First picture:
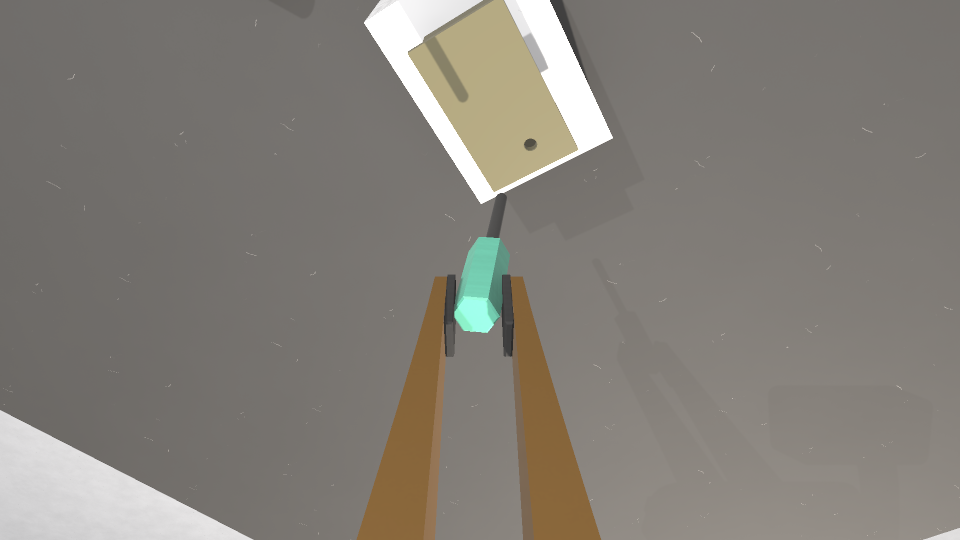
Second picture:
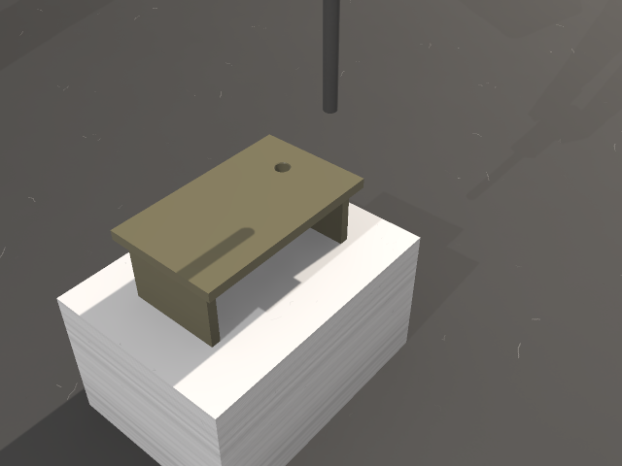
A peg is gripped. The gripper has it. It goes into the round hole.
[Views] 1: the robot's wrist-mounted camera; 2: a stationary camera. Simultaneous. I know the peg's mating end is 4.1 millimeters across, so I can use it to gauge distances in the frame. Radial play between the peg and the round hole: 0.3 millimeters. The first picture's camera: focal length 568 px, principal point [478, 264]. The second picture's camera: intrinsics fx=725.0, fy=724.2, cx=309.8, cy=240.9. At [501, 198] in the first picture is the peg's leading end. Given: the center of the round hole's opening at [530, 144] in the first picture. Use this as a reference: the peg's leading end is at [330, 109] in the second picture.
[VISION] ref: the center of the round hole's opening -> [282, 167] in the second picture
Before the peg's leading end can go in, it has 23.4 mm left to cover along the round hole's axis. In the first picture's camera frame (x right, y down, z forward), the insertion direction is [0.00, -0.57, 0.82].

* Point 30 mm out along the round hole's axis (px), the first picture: [537, 180]
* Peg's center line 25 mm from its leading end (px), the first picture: [494, 231]
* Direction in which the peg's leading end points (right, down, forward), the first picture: [0.13, -0.52, 0.85]
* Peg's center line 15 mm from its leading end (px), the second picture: [330, 61]
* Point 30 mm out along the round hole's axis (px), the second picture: [279, 73]
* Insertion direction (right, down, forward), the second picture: [0.00, 0.76, 0.65]
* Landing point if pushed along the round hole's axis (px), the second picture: [328, 181]
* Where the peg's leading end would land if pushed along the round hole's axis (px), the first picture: [499, 169]
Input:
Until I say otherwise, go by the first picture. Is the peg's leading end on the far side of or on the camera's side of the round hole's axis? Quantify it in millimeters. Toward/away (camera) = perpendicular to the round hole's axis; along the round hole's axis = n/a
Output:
Far side, 8.2 mm
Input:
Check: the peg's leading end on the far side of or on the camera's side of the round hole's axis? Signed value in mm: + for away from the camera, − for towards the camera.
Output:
+8.2
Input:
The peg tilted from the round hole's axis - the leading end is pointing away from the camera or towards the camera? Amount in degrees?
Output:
Away, 4.7 deg
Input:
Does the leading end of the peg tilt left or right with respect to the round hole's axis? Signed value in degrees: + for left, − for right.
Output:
-6.7
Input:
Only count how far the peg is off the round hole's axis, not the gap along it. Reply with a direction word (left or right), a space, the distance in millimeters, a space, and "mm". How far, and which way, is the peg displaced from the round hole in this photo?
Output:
left 12.8 mm
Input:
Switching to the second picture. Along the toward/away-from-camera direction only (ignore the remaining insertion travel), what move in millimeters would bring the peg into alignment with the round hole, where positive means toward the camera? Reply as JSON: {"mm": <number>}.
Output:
{"mm": -7.3}
